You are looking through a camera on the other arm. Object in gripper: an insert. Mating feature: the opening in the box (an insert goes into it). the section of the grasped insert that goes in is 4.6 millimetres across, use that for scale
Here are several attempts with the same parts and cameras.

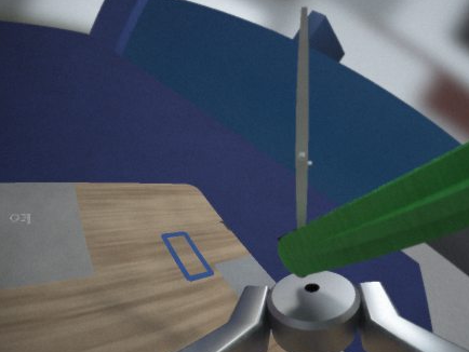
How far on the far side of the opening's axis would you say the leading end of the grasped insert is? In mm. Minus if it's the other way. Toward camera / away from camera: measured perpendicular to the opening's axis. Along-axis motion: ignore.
2
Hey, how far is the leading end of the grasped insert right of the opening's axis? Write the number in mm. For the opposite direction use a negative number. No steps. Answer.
-3
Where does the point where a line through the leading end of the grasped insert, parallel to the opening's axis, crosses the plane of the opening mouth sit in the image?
(302,284)

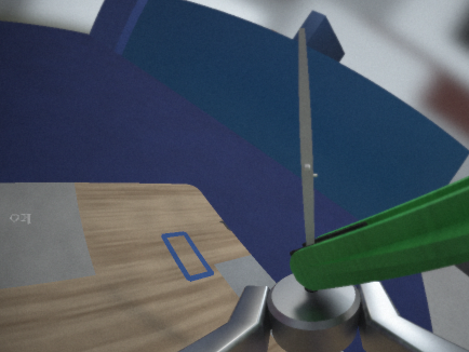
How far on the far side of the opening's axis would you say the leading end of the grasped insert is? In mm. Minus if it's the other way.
0
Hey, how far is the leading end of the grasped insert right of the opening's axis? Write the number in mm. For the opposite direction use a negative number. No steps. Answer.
0
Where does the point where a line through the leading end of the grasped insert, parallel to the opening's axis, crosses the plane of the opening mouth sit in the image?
(312,287)

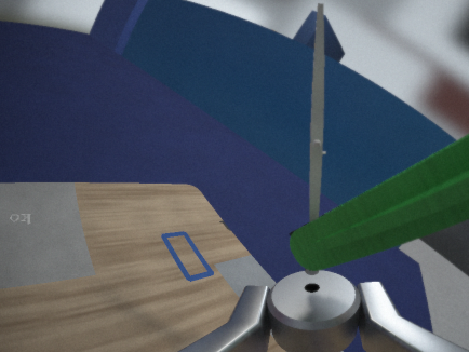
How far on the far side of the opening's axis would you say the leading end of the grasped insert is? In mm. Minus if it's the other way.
0
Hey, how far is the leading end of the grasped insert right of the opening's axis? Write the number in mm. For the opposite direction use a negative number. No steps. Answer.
0
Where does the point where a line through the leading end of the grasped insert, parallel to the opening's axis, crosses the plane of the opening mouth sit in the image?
(312,287)
